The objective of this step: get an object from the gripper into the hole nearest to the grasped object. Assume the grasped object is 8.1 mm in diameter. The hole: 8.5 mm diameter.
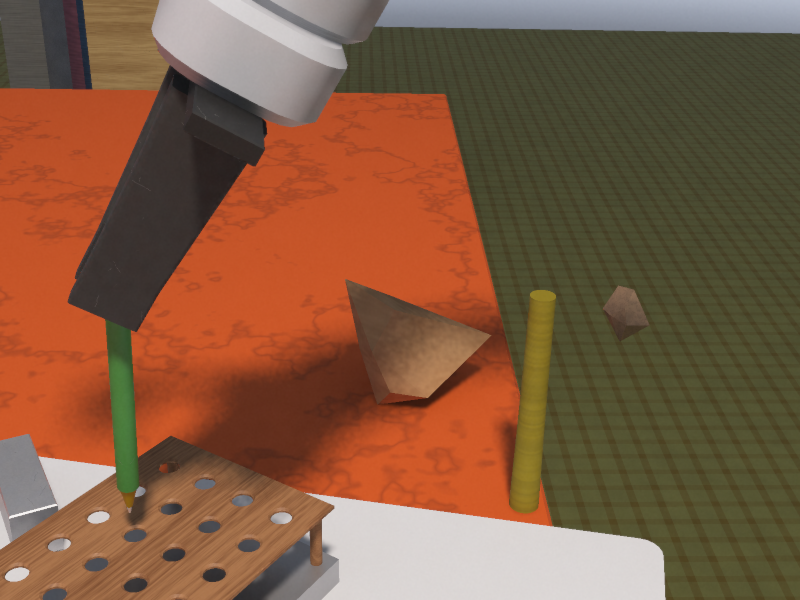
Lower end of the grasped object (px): (129, 512)
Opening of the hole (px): (135, 533)
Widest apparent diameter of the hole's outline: 23 px
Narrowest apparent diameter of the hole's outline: 14 px
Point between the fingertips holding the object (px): (106, 299)
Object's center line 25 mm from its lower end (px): (126, 462)
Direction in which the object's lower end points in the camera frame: [-0.09, 0.83, 0.55]
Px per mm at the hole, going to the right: 2.7
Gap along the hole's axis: 12.3 mm
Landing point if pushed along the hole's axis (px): (132, 538)
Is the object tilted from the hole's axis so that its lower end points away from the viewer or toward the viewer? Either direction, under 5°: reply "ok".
Away
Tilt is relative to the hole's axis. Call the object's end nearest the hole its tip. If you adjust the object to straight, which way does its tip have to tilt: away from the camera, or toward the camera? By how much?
Toward the camera, 6.9 degrees
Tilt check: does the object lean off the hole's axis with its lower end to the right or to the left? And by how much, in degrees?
2.1° left
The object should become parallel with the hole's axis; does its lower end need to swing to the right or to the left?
Right
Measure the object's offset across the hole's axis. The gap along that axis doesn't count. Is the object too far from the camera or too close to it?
Too close to the camera, by 2.7 mm.
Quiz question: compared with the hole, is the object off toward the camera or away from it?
Toward it
